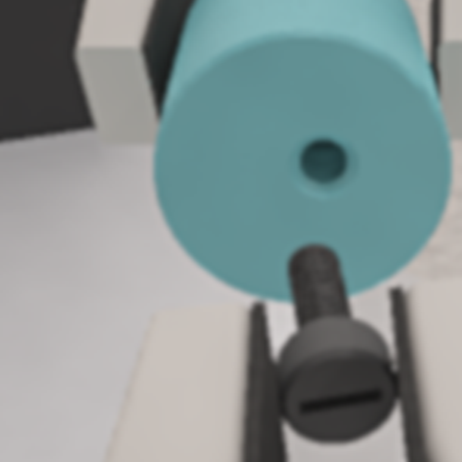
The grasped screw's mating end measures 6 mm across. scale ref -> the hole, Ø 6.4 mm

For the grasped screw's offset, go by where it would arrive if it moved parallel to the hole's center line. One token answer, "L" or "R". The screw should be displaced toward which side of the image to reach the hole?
R

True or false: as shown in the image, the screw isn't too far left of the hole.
False

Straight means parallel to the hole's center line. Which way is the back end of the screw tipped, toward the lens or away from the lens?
Away from the lens

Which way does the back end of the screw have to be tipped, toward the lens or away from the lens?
Toward the lens

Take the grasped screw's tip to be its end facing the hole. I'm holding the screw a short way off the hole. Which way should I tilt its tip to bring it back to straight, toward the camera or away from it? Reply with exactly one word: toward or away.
away

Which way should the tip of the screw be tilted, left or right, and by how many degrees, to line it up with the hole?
Right, 5 degrees

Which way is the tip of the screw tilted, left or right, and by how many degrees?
Left, 5 degrees
